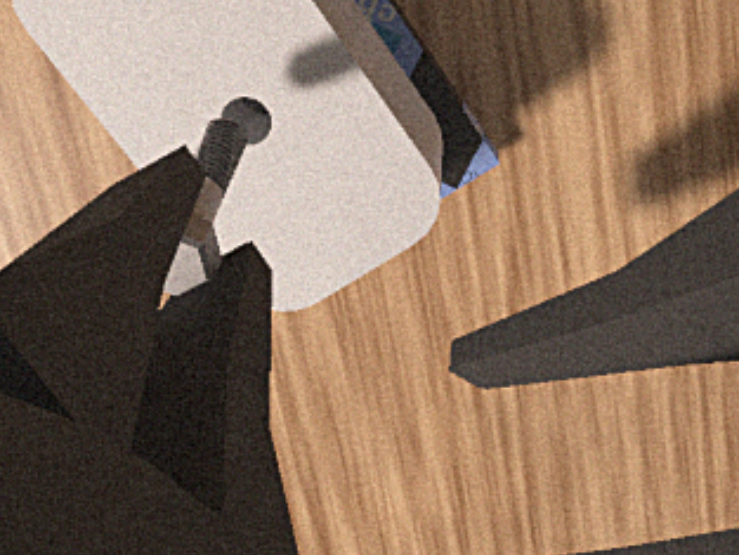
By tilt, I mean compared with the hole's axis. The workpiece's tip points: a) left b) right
b
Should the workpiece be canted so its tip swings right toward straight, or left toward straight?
Left
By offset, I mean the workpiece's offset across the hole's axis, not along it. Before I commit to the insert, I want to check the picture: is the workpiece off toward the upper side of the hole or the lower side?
It's off toward the upper side in the picture.
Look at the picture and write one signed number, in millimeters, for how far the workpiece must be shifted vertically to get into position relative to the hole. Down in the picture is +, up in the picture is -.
+1.9 mm
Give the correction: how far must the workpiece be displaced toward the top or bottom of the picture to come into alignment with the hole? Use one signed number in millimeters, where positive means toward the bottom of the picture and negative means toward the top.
+1.9 mm
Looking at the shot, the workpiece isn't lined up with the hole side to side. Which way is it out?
Left
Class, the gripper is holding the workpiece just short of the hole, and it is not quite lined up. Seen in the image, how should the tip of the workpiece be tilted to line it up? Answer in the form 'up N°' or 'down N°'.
down 17°
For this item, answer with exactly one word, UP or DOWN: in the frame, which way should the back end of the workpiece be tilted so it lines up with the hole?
UP
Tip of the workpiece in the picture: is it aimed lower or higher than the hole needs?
higher
